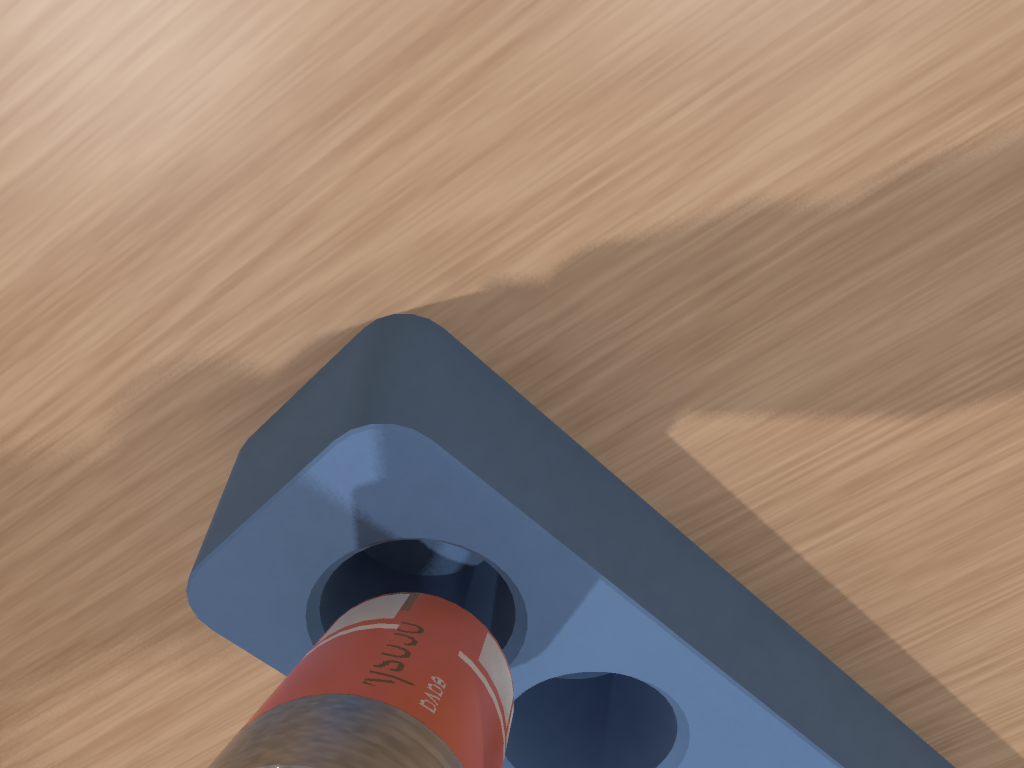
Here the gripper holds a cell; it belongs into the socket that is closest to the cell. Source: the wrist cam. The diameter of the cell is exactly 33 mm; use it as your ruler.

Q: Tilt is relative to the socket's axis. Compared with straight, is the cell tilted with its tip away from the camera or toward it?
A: It's tilted with its tip away from the camera.
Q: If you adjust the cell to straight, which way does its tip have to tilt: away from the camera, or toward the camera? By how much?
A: Toward the camera, 27 degrees
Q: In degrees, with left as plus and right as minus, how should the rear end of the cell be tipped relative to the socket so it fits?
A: -8°
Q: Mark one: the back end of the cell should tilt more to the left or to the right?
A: right
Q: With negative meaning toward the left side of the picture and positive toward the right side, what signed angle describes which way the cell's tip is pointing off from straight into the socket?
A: +8°
